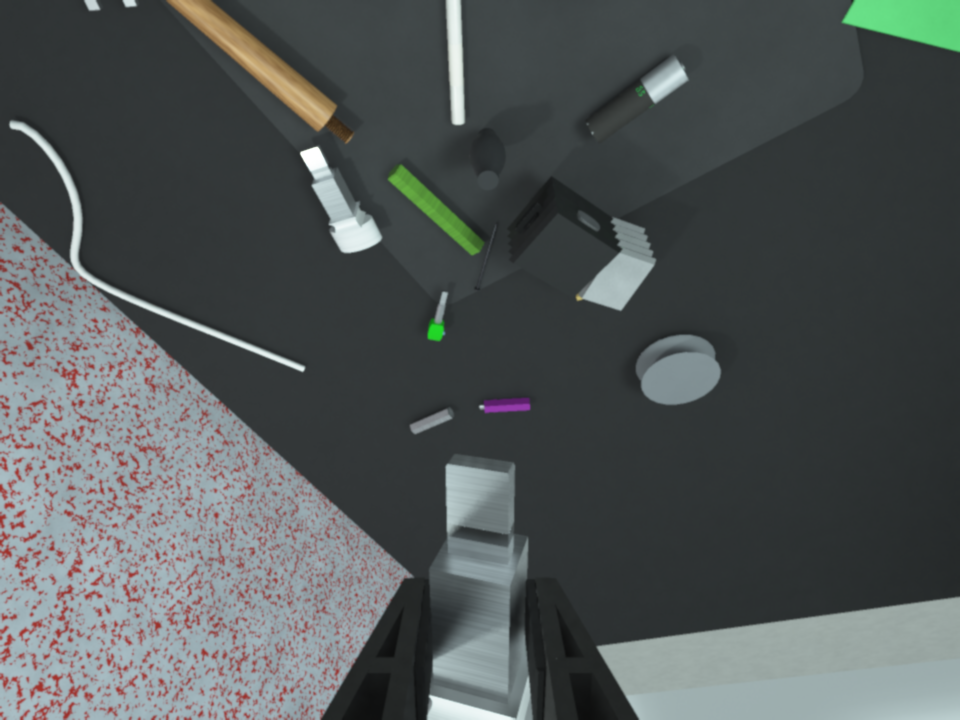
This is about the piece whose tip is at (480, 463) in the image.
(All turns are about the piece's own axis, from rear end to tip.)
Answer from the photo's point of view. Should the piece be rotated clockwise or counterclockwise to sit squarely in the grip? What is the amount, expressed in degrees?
17° counterclockwise
